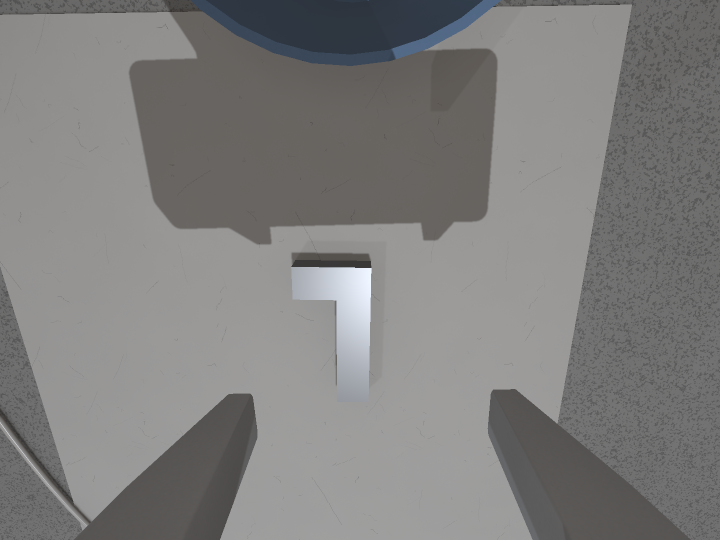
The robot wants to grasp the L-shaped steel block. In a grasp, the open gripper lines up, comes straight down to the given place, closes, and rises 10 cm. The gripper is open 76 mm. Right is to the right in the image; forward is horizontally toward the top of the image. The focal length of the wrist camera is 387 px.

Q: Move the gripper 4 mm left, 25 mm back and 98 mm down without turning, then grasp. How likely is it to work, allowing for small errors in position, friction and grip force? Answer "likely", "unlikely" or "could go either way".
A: could go either way

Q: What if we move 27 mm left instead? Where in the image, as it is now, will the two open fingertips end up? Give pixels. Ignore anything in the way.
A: (171, 413) and (403, 410)

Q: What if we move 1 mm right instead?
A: (259, 414) and (493, 411)

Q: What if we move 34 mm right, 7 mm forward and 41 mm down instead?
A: (360, 337) and (542, 333)

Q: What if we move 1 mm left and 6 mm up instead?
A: (248, 427) and (492, 423)

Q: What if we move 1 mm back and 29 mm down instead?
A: (275, 369) and (466, 365)

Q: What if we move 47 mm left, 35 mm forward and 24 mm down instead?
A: (133, 287) and (344, 282)

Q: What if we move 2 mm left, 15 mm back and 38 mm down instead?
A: (276, 385) and (452, 382)

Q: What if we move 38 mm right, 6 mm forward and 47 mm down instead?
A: (369, 332) and (545, 328)
